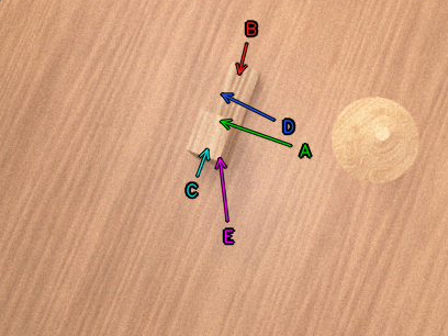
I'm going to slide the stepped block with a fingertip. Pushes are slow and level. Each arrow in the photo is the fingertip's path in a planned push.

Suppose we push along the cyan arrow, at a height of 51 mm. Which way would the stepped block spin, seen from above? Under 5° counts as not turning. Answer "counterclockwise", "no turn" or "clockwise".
no turn
